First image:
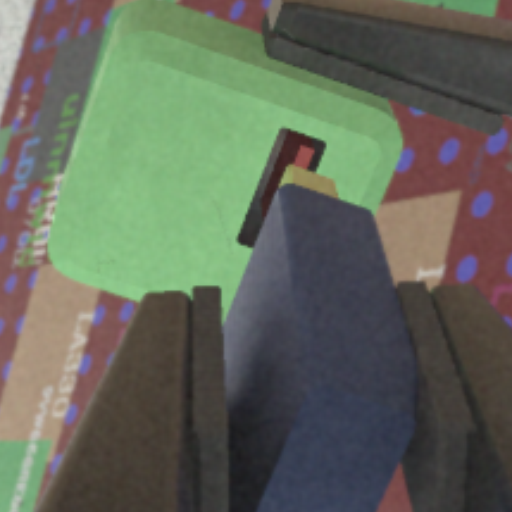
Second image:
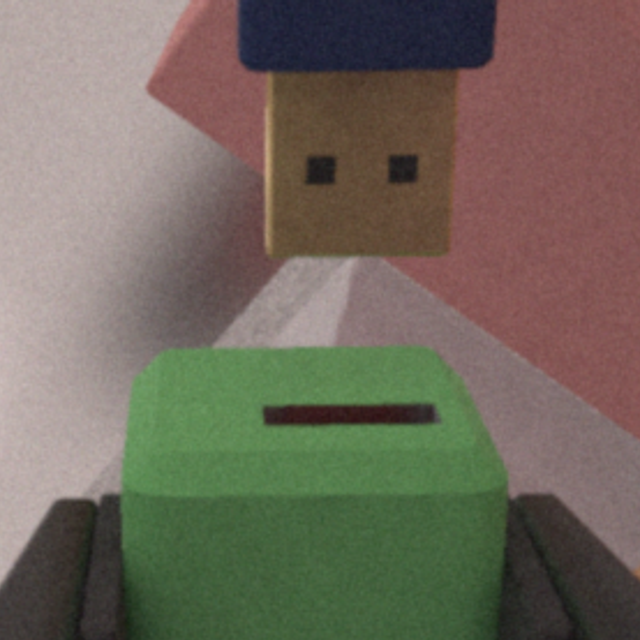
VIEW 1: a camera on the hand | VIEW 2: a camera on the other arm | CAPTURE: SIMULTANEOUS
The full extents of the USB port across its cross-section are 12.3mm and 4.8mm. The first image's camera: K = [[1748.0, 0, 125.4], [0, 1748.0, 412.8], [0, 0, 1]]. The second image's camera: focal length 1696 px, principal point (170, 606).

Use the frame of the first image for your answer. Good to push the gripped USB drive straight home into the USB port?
Yes. It's lined up and straight, so push it straight in.
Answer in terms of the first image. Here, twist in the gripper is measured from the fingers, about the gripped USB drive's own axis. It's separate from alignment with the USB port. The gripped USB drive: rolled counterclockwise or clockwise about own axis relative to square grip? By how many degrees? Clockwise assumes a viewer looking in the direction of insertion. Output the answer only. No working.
clockwise, 21 degrees
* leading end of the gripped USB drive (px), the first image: (287, 232)
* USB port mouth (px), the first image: (280, 193)
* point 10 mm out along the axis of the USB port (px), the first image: (286, 227)
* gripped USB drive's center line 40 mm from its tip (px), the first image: (316, 424)
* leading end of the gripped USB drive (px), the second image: (356, 250)
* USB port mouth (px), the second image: (350, 414)
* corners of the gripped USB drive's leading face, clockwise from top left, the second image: (265, 244), (441, 241), (450, 256), (267, 259)
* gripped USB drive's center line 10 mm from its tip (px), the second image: (360, 95)
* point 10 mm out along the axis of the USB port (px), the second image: (354, 272)
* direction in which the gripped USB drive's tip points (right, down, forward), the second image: [0.02, 0.91, 0.41]
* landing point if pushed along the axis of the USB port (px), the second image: (351, 414)
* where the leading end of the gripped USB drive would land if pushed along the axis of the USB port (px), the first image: (281, 192)
